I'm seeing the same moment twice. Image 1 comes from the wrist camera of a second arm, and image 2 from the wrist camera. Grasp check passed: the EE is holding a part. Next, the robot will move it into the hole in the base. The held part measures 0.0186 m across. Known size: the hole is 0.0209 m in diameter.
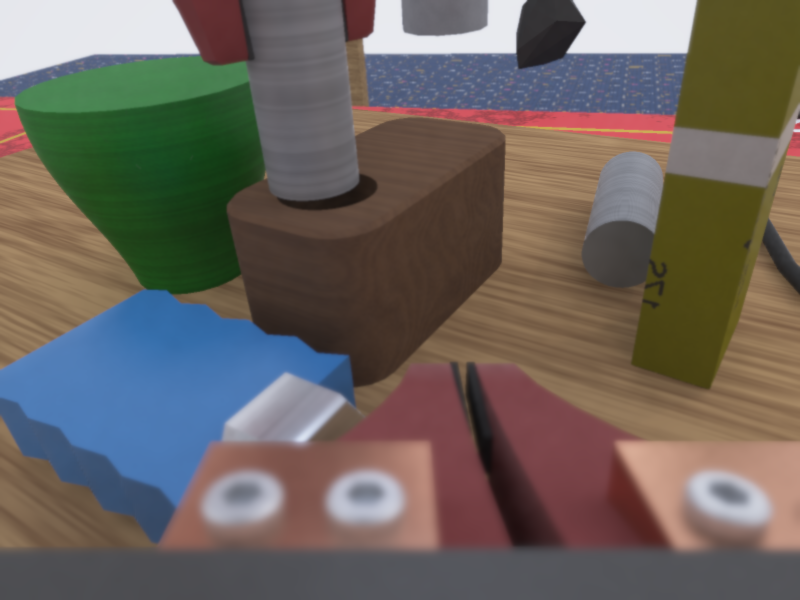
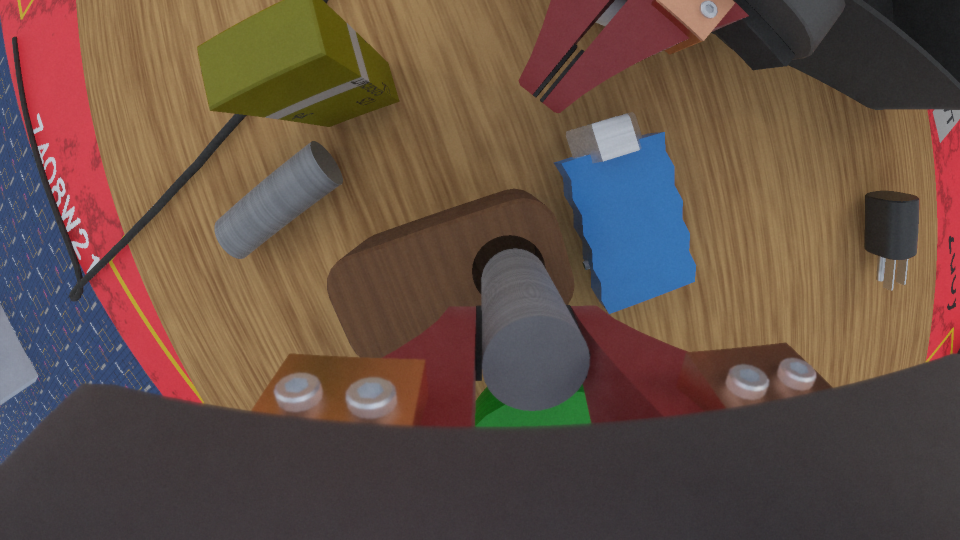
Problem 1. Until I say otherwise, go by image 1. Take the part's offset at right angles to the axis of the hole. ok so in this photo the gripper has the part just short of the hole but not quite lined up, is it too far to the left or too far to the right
too far to the left

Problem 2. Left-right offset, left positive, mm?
2.4 mm

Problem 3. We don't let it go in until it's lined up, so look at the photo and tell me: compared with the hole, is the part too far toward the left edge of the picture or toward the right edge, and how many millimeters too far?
Toward the left edge, 2.4 mm

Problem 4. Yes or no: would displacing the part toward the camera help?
Yes
